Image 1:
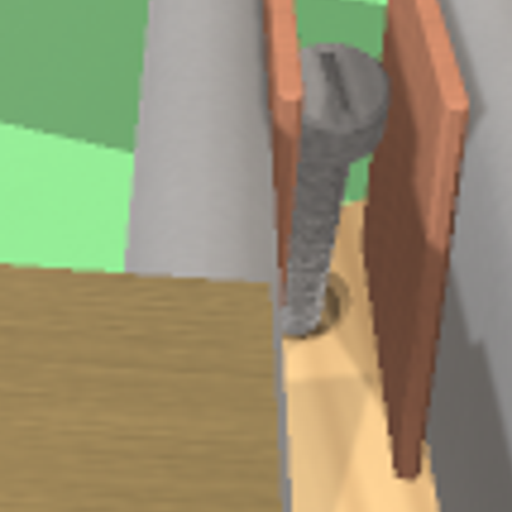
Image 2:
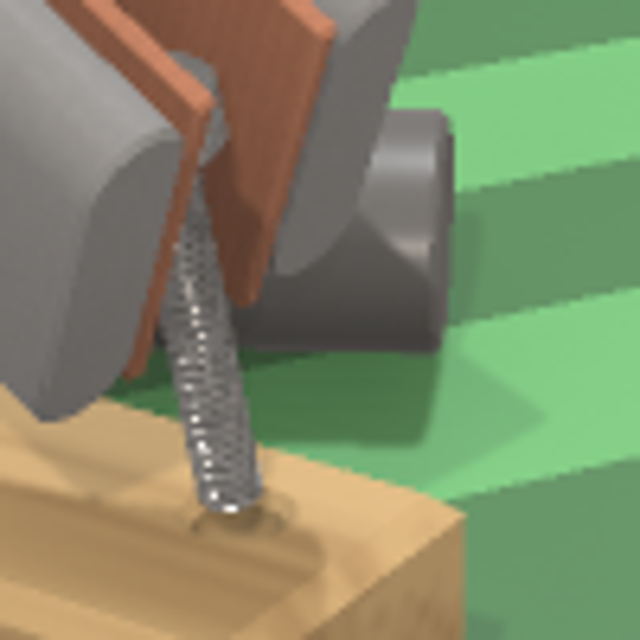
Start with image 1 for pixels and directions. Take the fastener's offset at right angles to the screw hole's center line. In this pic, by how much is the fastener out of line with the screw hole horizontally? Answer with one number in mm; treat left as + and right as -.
+0.9 mm
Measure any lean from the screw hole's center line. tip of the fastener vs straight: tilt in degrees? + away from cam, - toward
+1.8°
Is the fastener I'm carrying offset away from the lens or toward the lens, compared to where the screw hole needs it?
It's offset toward the lens.
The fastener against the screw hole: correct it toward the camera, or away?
away
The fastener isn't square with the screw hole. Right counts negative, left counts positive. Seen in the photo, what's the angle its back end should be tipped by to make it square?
10.9°
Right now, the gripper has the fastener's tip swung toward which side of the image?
Left
